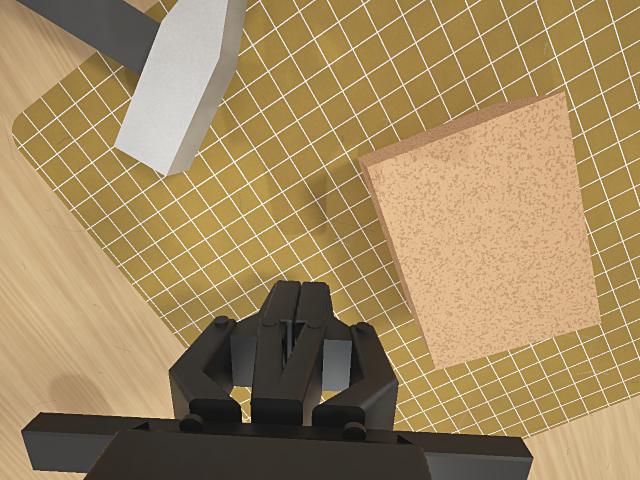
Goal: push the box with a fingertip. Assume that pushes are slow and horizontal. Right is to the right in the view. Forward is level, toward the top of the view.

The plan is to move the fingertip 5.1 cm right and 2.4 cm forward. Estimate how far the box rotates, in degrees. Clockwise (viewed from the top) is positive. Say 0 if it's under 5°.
0
